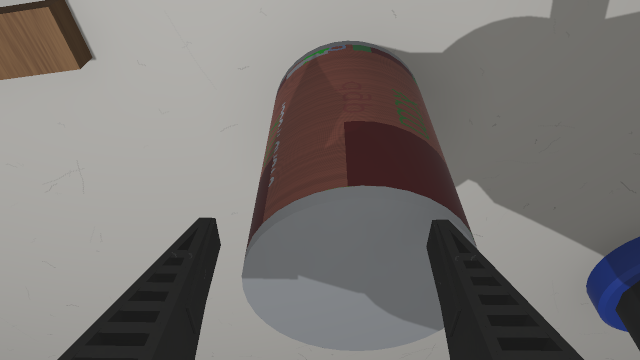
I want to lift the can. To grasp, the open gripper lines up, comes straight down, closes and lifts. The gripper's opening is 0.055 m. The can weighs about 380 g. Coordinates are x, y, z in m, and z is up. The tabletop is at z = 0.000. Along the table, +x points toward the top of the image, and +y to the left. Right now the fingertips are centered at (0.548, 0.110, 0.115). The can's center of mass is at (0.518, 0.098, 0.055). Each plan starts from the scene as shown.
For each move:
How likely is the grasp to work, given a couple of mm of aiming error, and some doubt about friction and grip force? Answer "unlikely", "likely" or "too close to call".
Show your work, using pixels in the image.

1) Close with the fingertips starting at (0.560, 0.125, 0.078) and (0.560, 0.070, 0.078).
Open fingertips: (277, 117) and (454, 118)
Their height above the table: 0.078 m
Way in: clear.
The fingers overlap it by 0.030 m from their tips.
They meet a corner or a slope.
That's too steep for friction to hold.
Answer: unlikely

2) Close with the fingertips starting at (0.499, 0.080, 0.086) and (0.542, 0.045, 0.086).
Open fingertips: (401, 267) and (526, 181)
Their height above the table: 0.086 m
Way in: a finger hits the can at (399, 318).
Answer: unlikely
